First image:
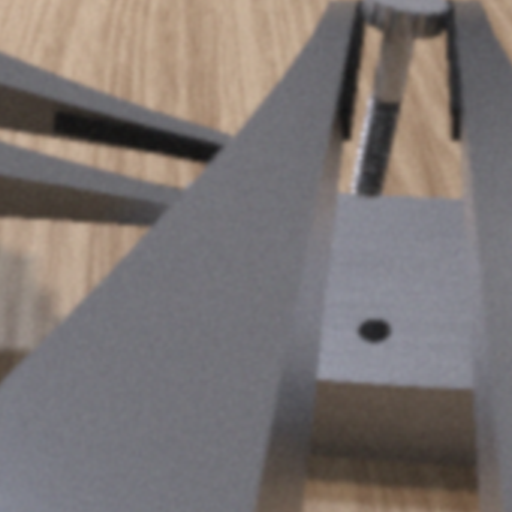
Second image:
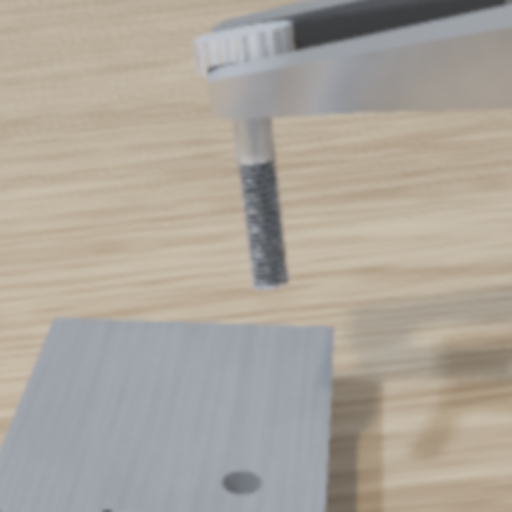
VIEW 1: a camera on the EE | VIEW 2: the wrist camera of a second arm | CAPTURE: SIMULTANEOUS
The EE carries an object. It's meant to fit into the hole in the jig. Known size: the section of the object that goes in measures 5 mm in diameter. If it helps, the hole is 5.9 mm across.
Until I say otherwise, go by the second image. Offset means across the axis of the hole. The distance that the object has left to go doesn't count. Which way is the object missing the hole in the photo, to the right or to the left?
It's missing it to the right.
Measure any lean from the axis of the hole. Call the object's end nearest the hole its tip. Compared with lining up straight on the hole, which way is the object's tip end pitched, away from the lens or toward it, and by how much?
Toward the lens, 11.7°
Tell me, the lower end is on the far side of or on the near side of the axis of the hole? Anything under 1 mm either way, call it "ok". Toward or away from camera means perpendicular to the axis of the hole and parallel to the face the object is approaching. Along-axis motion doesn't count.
ok
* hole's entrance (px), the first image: (374,330)
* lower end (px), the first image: (366,190)
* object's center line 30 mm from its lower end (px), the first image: (405,6)
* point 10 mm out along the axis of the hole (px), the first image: (372,288)
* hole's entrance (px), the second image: (242,482)
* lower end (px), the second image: (270,284)
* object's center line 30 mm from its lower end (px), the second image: (242,43)
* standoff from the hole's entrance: 33.2 mm
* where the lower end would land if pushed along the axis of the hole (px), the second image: (264,483)
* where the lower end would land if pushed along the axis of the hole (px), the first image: (373,344)
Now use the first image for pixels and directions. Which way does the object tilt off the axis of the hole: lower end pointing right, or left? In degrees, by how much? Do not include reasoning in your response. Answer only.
left, 12.2 degrees
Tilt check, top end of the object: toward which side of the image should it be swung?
Left
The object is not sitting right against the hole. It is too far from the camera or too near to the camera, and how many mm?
Too near to the camera, by 3.3 mm.
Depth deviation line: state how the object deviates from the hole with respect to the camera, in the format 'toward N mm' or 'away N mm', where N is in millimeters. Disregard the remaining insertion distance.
toward 3.3 mm
